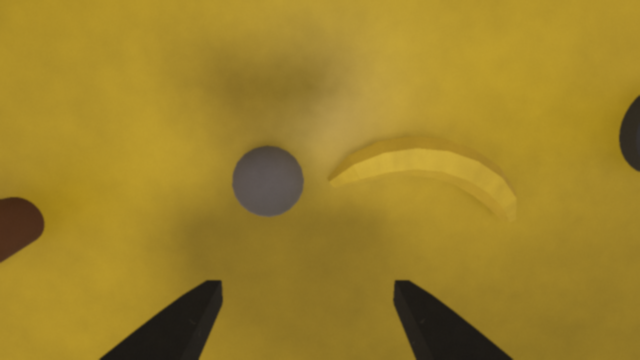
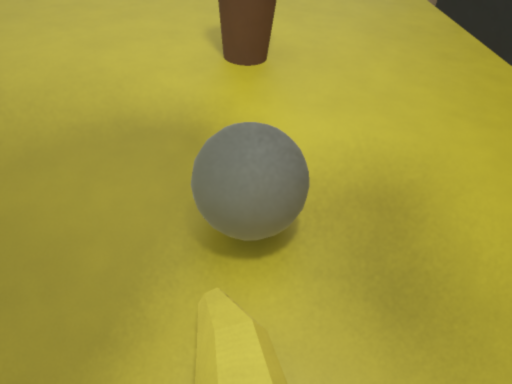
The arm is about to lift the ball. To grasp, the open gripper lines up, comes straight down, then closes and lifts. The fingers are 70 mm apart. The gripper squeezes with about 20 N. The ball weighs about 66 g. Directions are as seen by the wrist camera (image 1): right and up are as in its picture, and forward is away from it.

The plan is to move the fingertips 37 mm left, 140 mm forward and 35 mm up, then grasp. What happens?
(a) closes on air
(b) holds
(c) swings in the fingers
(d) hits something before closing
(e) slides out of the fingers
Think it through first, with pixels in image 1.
Open fingertips: [227, 192] and [312, 193]
Their height above the table: 37 mm
Way in: clear.
The fingers overlap it by 22 mm from their tips.
Width at the pads: 55 mm
Once gripped, the pads press on it about 15° from head-on.
Weight: about 66 g
Center of mass: [268, 181], 8 mm horizontally from the middle of where it's gripped
The pads can hold that.
Answer: b

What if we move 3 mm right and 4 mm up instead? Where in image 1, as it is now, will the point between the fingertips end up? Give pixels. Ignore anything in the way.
[316, 281]

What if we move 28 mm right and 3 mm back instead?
[378, 293]

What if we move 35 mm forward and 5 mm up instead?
[311, 257]

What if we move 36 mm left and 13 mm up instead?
[220, 259]

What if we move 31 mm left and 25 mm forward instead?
[245, 274]

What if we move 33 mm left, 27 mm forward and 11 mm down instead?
[243, 295]

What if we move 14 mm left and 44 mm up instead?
[274, 182]
